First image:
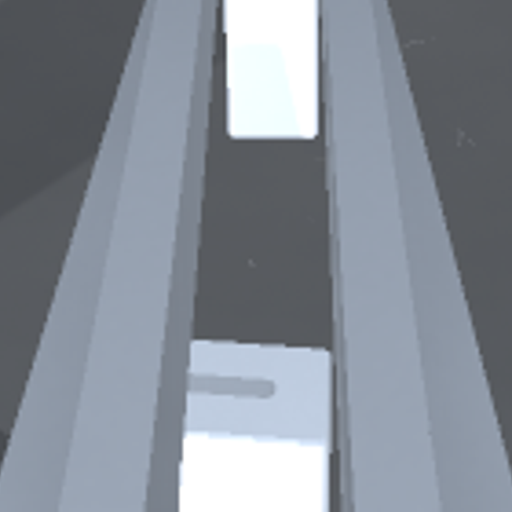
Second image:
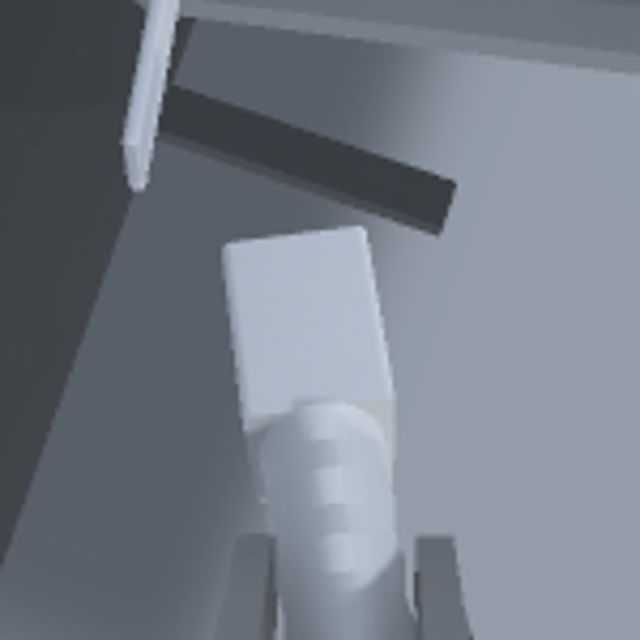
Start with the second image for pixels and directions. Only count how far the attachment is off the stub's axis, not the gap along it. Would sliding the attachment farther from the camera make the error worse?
No

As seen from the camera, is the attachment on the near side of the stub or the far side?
near

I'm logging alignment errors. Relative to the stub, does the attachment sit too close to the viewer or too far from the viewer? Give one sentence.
It sits too close to the viewer.

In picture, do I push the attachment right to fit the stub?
No

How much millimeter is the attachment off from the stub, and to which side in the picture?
17.7 mm to the right

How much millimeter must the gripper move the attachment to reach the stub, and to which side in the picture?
17.7 mm to the left

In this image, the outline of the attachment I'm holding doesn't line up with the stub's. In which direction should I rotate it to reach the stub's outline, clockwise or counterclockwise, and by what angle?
Clockwise, 4.1°.

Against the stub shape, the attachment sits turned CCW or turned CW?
CCW

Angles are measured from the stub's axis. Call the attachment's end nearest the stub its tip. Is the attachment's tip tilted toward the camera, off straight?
No.

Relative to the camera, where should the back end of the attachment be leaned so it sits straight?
Away from the camera

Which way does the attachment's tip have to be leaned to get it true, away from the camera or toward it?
Toward

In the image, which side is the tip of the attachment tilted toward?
Left

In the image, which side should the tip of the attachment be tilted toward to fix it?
Right
